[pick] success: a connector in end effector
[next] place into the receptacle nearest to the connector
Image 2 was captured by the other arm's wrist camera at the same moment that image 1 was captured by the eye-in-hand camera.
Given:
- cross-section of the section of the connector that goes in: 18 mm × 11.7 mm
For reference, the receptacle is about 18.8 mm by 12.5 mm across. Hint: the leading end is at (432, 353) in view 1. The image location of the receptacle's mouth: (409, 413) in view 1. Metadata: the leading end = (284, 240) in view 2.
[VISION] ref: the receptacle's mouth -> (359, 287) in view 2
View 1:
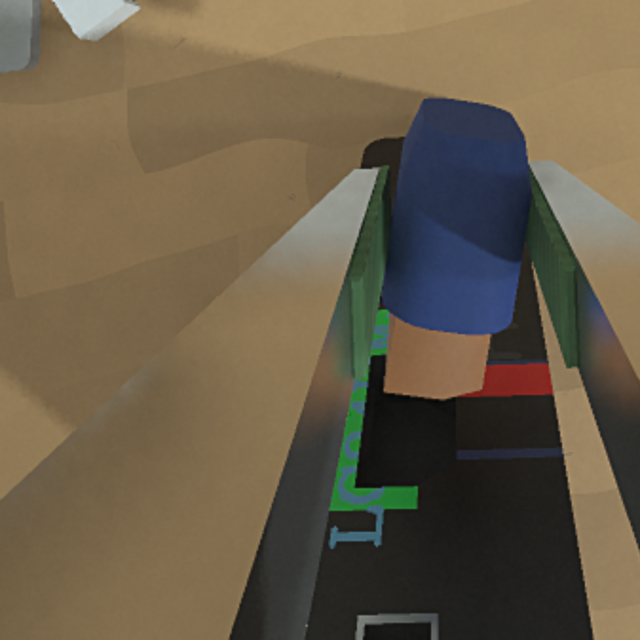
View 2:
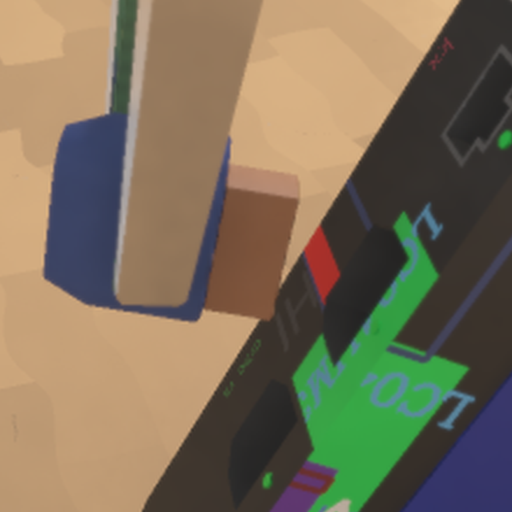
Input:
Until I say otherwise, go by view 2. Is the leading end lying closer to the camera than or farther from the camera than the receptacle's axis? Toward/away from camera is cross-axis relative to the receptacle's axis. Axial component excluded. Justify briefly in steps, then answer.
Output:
View 2: leading end at (284, 240), receptacle at (359, 287)
View 1: leading end at (432, 353), receptacle at (409, 413)
Let g be the gap along the axis, d the offset away from view 2's camera, and s the offset downward in view 2
s ≈ -2.5 mm
In view 2 it looks 11.3 mm out along the axis: 0.88 g + 0.47 d = 11.3
In view 1 it looks 3.3 mm across the axis (right is positive): 0.94 d - 0.34 s = 3.3
Solving: g = 11.4 mm, d = 2.6 mm
Answer: farther
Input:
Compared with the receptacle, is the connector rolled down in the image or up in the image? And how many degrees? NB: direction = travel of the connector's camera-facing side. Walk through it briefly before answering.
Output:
Across its leading end, its midline runs from (271, 298) to (298, 179)
Matched to the receptacle, that would run from (271, 297) to (298, 179)
So it's rolled about 2° up in the image
Answer: 2° up
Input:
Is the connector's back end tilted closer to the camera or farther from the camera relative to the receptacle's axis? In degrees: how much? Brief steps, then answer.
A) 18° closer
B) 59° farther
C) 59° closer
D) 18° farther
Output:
If it were straight, the connector would be seen about 66° from end-on
It's seen about 84° from end-on
Its back end leans 84 - 66 = 18° farther from the camera, so its leading end points closer to the camera
Answer: D
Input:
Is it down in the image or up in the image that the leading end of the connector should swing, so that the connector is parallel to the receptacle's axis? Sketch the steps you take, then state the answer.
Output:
Leading end at (284, 240)
30 mm back along its center line: (60, 203)
If it were straight, that would be at (74, 163)
The difference has a component of 43.2 px down in the image
At about 7.91 px/mm, that's 43.2 / 7.91 = 5.5 mm
Its back end leans asin(5.5 / 30) = 11° that way, so its leading end points up in the image
Answer: down
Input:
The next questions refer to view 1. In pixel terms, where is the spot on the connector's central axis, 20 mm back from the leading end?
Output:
(457, 199)
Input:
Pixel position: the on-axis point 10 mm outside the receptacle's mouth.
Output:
(406, 356)
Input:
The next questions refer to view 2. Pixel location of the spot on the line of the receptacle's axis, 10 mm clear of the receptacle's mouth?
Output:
(295, 264)
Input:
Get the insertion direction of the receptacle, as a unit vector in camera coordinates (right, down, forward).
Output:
[0.89, 0.28, 0.35]
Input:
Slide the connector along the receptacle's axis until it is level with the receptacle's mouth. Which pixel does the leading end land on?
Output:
(357, 267)
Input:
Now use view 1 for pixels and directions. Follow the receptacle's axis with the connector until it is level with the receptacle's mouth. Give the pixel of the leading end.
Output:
(435, 420)
